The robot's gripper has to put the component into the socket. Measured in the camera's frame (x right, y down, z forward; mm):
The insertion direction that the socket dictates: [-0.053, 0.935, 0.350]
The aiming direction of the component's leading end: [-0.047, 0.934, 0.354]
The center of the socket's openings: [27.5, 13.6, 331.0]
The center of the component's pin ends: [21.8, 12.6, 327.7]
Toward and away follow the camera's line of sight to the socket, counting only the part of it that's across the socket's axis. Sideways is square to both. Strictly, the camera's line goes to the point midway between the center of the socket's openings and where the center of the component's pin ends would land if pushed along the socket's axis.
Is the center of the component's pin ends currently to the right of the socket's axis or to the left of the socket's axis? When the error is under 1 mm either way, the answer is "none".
Left

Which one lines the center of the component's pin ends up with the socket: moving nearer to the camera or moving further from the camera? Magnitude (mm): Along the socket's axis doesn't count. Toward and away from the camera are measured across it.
3 mm further

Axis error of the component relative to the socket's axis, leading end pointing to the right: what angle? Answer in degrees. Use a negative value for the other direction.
0
